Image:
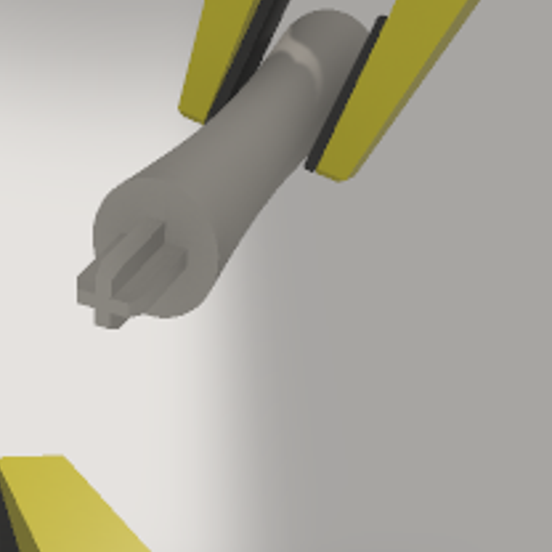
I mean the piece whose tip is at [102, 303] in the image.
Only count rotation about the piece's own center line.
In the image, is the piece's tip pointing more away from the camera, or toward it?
Toward
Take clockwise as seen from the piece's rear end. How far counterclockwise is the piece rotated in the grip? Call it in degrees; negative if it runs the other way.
-14
